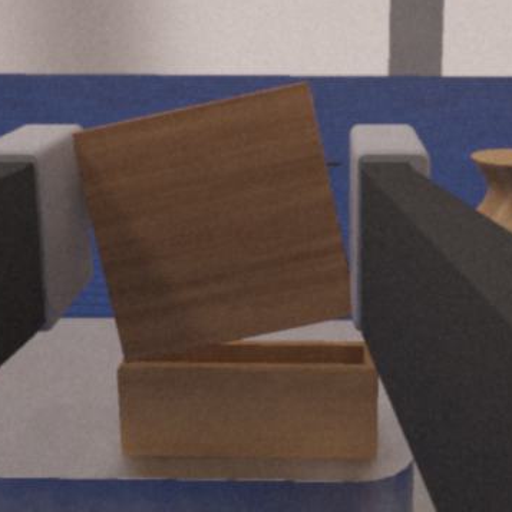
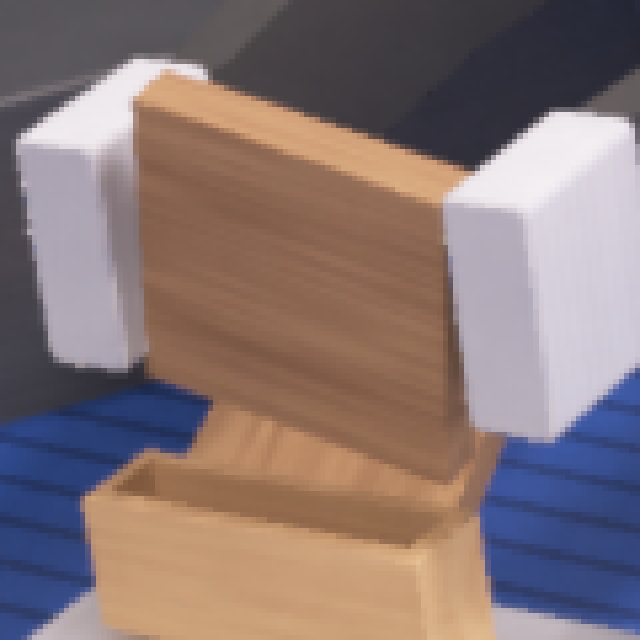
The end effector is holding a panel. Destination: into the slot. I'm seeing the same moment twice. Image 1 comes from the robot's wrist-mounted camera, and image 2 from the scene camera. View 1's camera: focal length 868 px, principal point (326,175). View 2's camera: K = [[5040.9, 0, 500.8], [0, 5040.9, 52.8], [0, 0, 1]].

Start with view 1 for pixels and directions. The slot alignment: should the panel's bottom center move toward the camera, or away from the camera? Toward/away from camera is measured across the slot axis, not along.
Away
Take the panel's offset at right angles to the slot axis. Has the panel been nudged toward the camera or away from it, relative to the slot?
Toward it
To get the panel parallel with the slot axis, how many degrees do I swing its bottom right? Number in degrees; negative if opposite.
-11
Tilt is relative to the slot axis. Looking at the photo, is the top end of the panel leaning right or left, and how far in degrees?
Left, 11°
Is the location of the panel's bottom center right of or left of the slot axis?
Left
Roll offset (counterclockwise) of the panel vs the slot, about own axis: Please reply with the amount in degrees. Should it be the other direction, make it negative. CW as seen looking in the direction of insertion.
1
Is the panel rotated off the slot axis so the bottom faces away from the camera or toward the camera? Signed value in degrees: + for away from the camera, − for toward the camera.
-9
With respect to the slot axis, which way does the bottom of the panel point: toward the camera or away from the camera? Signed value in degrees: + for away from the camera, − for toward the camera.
-9
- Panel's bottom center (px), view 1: (243,334)
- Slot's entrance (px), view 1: (251,353)
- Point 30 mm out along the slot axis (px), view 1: (247,173)
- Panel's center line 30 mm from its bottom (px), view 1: (199,142)
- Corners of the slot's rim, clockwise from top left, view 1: (143,343), (363,345), (364,364), (133,361)
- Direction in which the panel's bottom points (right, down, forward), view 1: [0.21, 0.97, 0.07]
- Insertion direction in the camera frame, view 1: [0.00, 0.98, 0.22]
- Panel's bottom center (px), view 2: (311,414)
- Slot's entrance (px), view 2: (277,503)
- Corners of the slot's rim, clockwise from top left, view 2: (110,490), (151,459), (448,515), (409,548)
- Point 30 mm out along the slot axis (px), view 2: (235,234)
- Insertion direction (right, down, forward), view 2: [0.12, 0.92, 0.38]
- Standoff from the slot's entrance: 6 mm
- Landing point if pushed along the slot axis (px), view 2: (319,471)
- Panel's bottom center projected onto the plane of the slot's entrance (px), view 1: (244,373)
